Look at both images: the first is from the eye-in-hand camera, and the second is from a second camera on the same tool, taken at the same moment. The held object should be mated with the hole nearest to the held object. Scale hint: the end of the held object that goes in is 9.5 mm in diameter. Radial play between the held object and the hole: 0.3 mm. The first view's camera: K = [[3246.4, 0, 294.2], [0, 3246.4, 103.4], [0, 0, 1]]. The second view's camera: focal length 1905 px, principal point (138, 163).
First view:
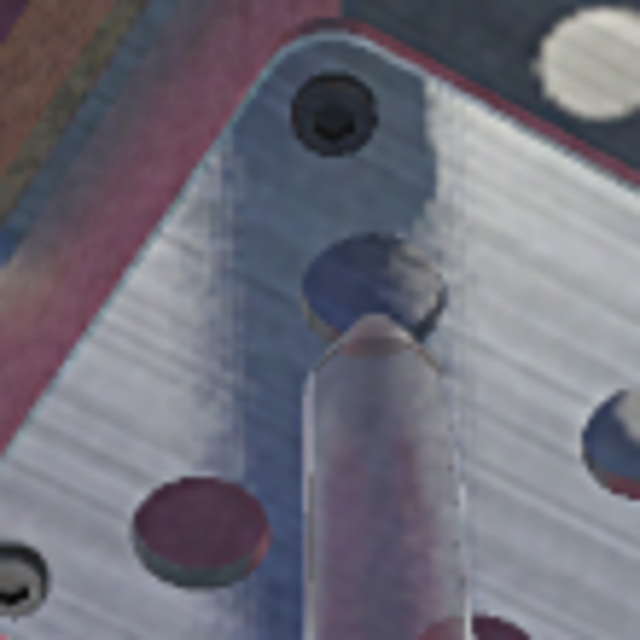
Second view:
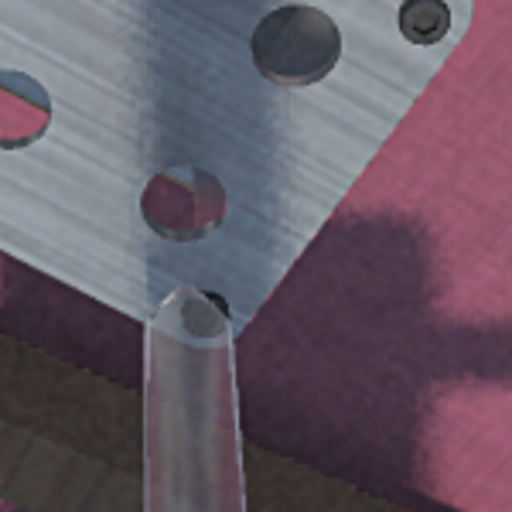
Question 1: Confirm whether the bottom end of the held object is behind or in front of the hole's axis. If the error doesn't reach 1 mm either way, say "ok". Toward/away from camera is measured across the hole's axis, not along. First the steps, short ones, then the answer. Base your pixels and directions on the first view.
The first view: tip at (375, 328), hole at (372, 296)
The second view: tip at (186, 293), hole at (183, 204)
Let g be the gap along the axis, d the offset away from the first view's camera, and s the offset to the right in the first view
s ≈ 0.1 mm
In the first view it looks 2.0 mm out along the axis: 0.52 g + 0.85 d = 2.0
In the second view it looks 9.9 mm out along the axis: 0.49 g - 0.87 d = 9.9
Solving: g = 11.7 mm, d = -4.8 mm
Answer: in front
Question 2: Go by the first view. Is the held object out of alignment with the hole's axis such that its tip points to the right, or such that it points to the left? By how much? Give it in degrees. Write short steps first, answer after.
Tip at (375, 328)
30 mm back along its center line: (387, 606)
If it were straight, that would be at (387, 606)
The difference has a component of 0.0 px to the left
At about 17.5 px/mm, that's 0.0 / 17.5 = 0.0 mm
Its tail end leans asin(0.0 / 30) = 0° that way
Answer: 0 degrees
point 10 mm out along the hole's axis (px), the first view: (375, 375)
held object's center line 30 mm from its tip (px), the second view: (193, 456)
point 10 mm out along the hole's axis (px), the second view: (185, 248)
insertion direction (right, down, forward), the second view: [0.00, -0.47, 0.88]
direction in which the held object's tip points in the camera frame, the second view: [0.00, -0.47, 0.88]
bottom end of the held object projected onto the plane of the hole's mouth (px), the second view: (184, 240)
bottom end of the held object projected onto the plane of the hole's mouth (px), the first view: (372, 237)
